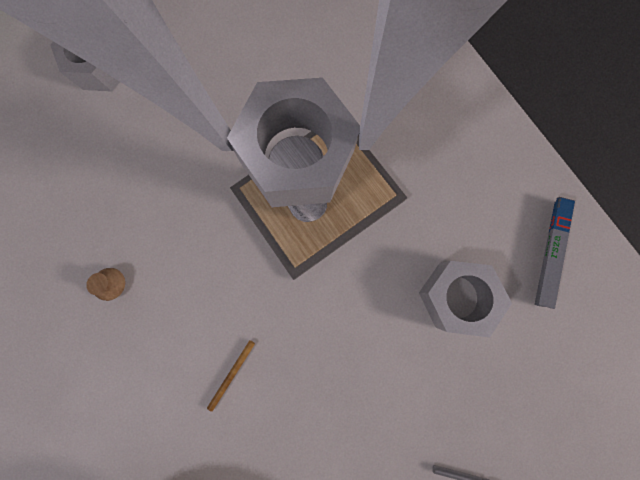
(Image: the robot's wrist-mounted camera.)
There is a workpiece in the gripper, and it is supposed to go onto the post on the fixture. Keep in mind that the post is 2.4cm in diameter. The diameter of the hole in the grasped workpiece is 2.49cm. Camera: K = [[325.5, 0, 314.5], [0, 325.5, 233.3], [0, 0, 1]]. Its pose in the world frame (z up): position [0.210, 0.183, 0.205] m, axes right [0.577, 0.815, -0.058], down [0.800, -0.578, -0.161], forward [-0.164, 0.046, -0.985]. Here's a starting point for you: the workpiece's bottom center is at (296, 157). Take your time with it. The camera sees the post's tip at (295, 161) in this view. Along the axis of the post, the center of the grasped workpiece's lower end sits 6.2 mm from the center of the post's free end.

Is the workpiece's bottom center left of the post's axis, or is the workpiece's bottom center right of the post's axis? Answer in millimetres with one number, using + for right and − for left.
1.0
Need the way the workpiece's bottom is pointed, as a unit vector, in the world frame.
[-0.04, -0.07, -1.00]
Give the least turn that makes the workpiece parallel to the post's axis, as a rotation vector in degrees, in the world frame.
[4, -2, 0]
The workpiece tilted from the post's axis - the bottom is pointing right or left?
Left
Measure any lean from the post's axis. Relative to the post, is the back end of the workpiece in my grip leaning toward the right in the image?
Yes
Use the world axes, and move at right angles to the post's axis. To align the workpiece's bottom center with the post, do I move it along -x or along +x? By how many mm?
1.5 mm -x
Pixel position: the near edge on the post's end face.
(302, 185)
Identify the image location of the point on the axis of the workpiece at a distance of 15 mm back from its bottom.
(295, 140)
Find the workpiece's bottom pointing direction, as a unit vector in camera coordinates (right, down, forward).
[-0.02, 0.16, 0.99]
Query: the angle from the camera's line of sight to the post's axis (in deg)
23
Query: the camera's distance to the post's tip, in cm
13.7 cm
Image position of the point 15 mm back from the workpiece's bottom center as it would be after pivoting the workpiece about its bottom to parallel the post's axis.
(291, 140)
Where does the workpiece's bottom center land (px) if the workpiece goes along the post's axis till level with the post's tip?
(298, 163)
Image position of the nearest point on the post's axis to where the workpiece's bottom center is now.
(293, 155)
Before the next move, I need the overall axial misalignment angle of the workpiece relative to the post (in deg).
5
